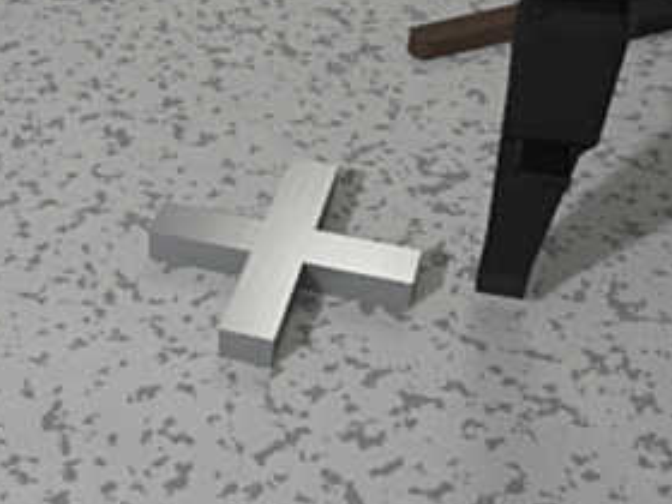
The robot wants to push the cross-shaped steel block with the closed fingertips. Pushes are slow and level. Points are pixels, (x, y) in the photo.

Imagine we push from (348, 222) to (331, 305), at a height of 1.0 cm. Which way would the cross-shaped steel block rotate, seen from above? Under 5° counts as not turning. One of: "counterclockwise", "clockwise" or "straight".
clockwise
